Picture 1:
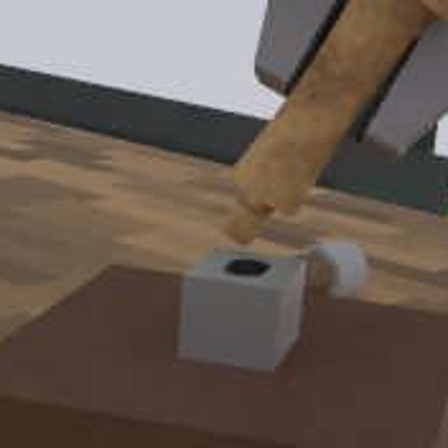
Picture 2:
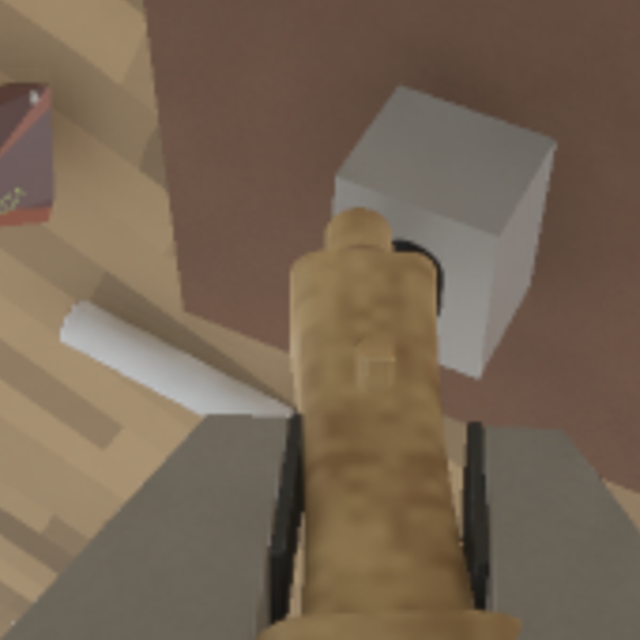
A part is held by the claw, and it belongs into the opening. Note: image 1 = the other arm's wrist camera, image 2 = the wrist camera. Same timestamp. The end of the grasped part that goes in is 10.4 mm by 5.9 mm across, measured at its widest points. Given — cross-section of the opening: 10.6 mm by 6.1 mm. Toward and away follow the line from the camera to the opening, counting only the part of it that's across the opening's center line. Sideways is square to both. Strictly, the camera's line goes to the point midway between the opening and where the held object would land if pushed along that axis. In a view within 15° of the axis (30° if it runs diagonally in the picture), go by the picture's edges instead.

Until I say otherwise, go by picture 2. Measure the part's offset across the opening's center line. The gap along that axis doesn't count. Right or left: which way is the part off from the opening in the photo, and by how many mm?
Left, 5.7 mm
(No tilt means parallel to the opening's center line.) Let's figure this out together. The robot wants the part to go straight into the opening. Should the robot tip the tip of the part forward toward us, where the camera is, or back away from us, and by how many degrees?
Forward toward us, 19 degrees.
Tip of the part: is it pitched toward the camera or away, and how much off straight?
Away, 19°
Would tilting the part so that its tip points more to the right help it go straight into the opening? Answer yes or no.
yes
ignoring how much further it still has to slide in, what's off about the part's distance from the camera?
it's too close
